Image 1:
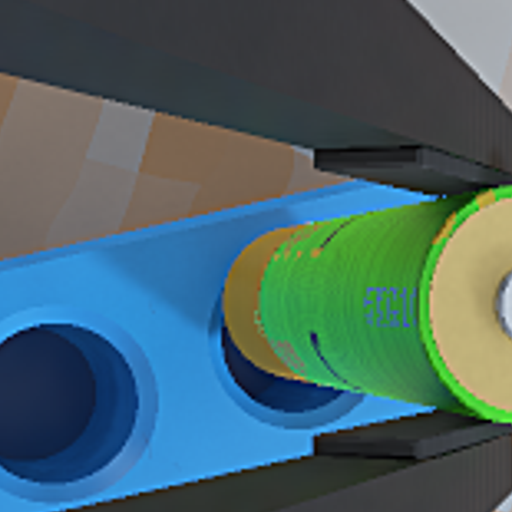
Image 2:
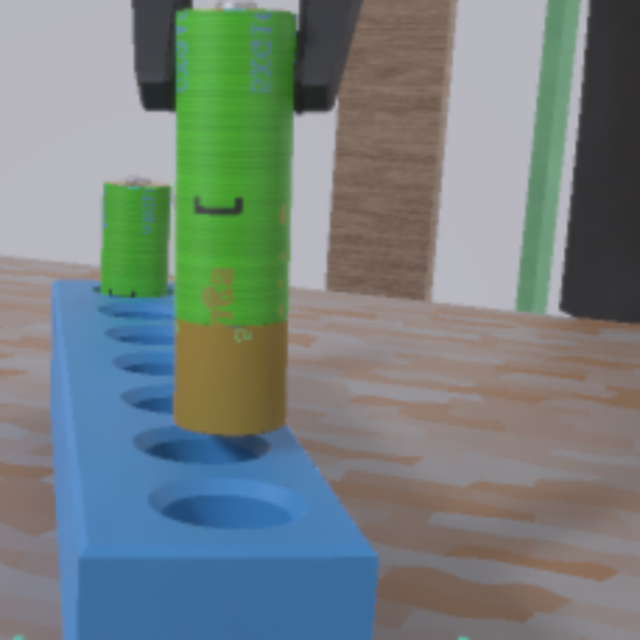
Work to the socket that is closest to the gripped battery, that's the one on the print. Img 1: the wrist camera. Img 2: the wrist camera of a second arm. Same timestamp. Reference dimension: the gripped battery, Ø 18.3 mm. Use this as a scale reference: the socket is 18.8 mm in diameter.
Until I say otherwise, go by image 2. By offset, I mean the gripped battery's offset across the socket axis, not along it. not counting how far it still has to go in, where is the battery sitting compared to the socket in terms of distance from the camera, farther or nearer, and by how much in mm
farther, 1 mm
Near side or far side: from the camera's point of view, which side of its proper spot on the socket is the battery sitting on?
Far side
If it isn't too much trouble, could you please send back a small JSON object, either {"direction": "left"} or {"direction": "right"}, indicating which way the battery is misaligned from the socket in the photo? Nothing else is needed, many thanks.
{"direction": "right"}
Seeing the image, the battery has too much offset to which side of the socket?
The right
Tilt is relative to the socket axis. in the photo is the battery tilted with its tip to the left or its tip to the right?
right
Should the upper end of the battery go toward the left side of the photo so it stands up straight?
No
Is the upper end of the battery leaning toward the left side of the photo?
Yes
